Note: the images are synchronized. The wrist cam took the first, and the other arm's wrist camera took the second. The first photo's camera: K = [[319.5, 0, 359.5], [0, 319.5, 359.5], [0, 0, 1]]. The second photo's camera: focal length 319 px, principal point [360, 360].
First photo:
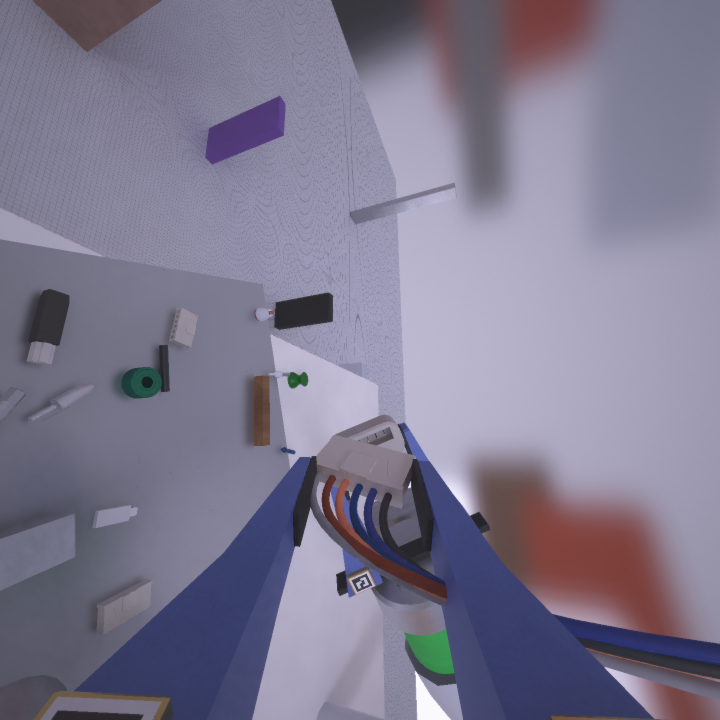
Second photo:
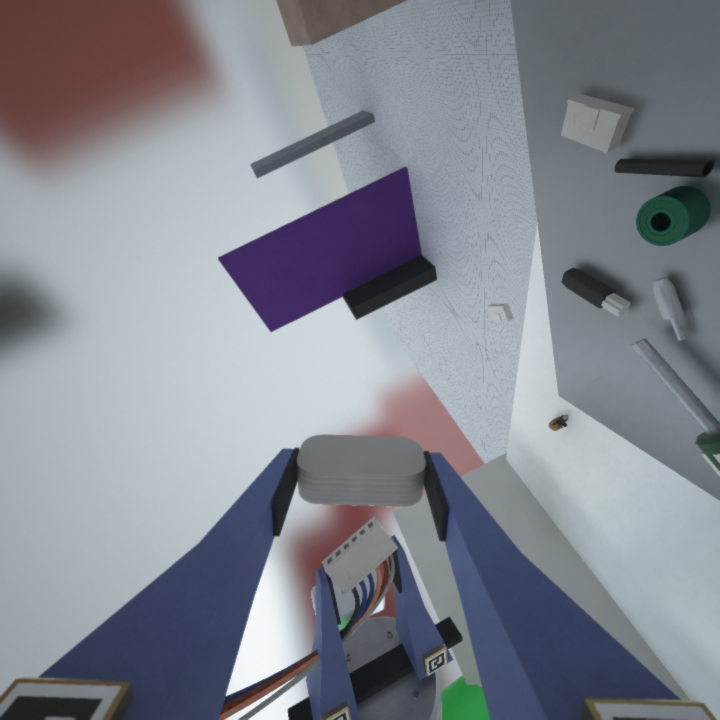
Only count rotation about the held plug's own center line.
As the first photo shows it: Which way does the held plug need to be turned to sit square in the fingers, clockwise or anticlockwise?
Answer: Clockwise
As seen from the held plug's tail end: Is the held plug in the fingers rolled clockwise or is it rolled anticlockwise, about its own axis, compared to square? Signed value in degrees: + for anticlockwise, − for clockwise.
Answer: 2
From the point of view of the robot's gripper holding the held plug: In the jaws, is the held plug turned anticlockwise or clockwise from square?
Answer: Anticlockwise
